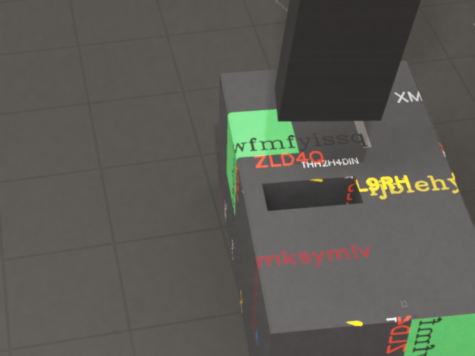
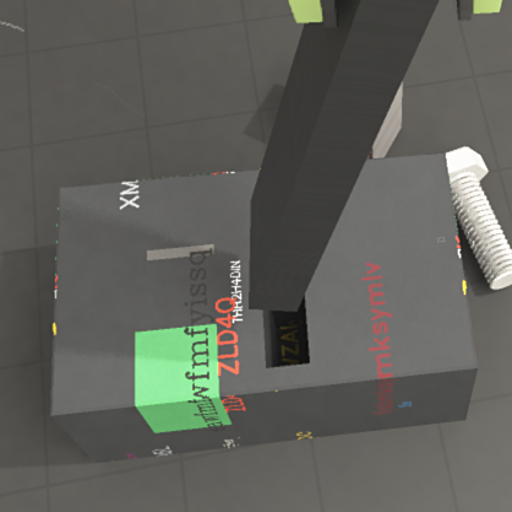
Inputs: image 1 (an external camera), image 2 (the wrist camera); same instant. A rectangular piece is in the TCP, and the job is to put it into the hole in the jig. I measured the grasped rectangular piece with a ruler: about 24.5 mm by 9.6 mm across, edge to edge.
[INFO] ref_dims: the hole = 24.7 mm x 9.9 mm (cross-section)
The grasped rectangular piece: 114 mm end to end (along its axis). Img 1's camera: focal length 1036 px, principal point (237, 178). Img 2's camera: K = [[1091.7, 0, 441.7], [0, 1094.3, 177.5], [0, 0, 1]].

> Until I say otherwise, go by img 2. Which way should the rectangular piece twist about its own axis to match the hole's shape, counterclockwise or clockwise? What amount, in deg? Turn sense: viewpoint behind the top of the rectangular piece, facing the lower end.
4 degrees counterclockwise
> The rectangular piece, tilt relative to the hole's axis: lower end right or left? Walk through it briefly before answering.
Lower end at (272, 257)
50 mm back along its center line: (319, 129)
If it were straight, that would be at (244, 135)
The difference has a component of 74.7 px right
At about 6.03 px/mm, that's 74.7 / 6.03 = 12.4 mm
Its top leans asin(12.4 / 50) = 14° that way, so its lower end points left
So: left
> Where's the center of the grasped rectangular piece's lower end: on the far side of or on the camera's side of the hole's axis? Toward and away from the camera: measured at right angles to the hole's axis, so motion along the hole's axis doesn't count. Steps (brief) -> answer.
Img 2: lower end at (272, 257), hole at (284, 314)
Img 1: lower end at (326, 107), hole at (312, 193)
Let g be the gap along the axis, d the offset away from img 2's camera, and s the offset to the right in img 2
s ≈ 0.1 mm
In img 2 it looks 11.9 mm out along the axis: 0.37 g + 0.93 d = 11.9
In img 1 it looks 20.7 mm out along the axis: 0.71 g + 0.28 d - 0.65 s = 20.7
Solving: g = 28.7 mm, d = 1.4 mm
So: far side
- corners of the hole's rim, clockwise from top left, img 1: (261, 183), (355, 176), (363, 203), (267, 211)
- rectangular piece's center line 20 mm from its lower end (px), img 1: (339, 55)
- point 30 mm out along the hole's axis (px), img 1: (321, 104)
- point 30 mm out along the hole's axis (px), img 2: (272, 261)
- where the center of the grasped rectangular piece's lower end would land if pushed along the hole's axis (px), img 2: (283, 308)
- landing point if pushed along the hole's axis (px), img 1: (317, 192)
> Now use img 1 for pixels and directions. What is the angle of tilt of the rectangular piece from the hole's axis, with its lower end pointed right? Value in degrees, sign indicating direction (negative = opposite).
-5
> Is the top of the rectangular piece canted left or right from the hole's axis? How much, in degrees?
5 degrees right
